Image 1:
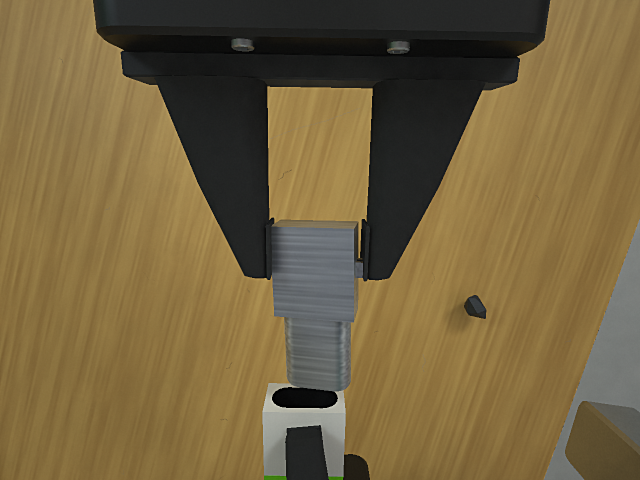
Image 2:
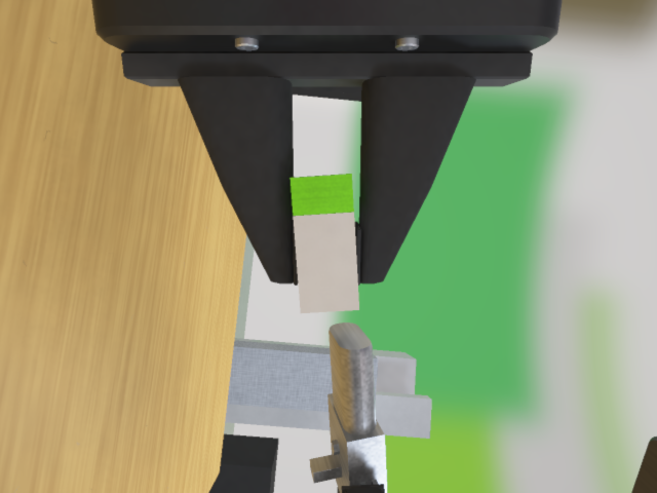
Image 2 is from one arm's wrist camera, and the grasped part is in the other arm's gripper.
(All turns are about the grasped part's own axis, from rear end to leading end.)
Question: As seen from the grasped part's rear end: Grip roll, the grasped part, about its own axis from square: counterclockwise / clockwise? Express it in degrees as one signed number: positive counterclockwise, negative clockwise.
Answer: -12

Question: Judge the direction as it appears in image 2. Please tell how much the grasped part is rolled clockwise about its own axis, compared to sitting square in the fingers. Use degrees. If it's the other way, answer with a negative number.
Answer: -12

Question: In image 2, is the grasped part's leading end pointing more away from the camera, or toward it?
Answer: Toward

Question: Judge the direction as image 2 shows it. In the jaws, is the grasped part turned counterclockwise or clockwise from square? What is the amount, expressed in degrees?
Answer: Counterclockwise, 12°

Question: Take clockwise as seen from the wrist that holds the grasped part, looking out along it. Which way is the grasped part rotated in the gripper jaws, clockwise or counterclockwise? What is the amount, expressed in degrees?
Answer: Clockwise, 12°
